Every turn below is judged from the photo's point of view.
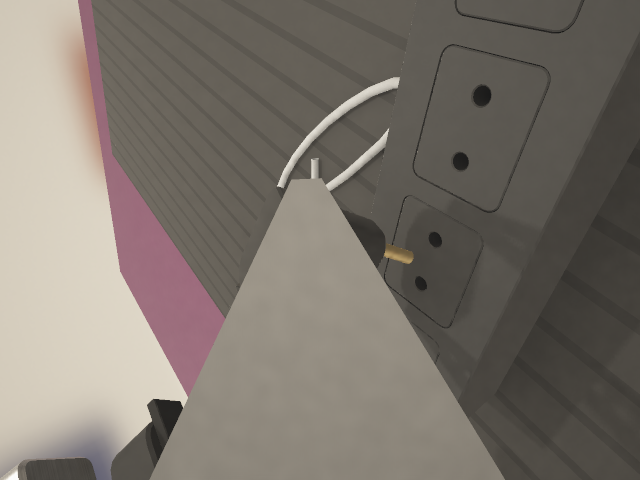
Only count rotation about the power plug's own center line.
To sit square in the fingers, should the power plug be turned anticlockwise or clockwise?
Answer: Clockwise
